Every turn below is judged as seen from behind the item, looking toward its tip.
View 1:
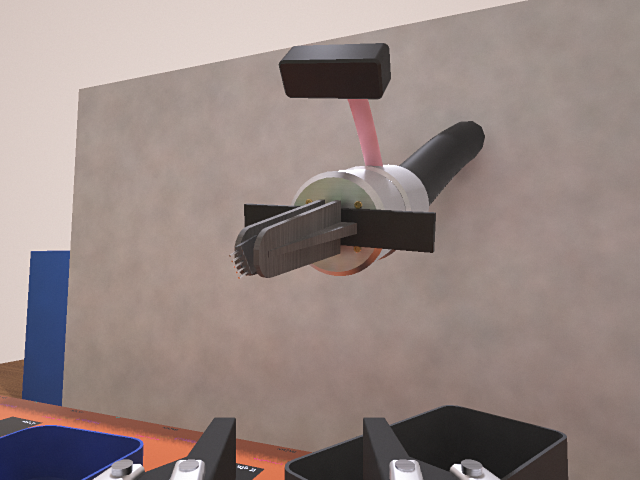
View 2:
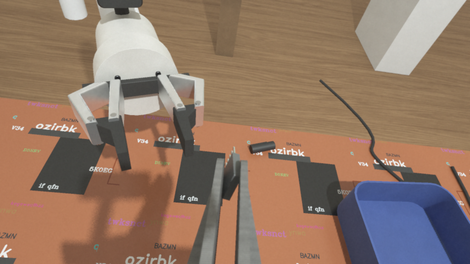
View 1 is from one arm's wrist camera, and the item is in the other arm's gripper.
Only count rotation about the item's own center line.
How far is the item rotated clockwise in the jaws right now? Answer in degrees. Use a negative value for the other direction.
19
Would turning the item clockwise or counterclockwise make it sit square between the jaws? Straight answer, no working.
Counterclockwise
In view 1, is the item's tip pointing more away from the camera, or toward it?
Toward
